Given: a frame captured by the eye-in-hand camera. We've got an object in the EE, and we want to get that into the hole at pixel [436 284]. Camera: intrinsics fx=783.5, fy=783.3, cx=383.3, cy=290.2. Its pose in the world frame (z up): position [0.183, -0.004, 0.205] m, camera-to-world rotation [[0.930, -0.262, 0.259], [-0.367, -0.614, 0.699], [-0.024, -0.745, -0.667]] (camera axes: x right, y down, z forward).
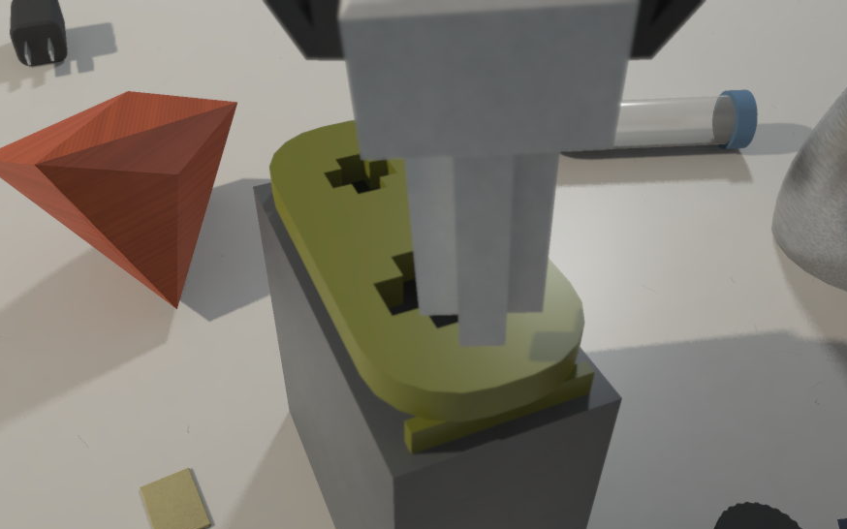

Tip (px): (479, 300)
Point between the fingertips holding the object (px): (476, 47)
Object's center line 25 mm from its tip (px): (480, 192)
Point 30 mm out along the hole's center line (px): (440, 150)
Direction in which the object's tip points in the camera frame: [0.09, 0.62, 0.78]
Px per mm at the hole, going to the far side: 3.4
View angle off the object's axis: 37°
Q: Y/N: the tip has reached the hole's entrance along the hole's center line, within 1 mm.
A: No
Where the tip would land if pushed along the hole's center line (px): (475, 352)
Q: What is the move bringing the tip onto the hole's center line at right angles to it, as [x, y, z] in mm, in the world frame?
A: [1.2, 19.4, 0.0]
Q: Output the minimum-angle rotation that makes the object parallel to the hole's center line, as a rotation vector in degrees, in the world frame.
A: [-8, 7, 0]
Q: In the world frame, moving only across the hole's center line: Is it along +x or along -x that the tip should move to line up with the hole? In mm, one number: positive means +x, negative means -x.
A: 1.2
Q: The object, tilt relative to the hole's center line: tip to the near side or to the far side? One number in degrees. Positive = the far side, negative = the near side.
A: 10
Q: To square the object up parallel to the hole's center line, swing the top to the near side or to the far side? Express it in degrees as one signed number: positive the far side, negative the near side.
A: 10
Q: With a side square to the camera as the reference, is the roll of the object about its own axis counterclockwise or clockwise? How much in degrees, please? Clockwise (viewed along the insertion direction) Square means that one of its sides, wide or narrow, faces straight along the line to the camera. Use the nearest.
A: Counterclockwise, 2°
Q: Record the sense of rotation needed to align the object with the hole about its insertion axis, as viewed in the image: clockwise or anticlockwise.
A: anticlockwise
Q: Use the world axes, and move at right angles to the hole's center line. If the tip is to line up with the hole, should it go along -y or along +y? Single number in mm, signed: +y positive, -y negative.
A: 19.4
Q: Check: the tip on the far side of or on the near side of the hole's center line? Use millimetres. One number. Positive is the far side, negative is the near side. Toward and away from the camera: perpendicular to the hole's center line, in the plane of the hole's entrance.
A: -17.7
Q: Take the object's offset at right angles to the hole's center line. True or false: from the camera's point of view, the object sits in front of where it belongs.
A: True
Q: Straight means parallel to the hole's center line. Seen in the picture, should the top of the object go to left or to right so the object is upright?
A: right
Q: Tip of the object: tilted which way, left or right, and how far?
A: 3° to the right
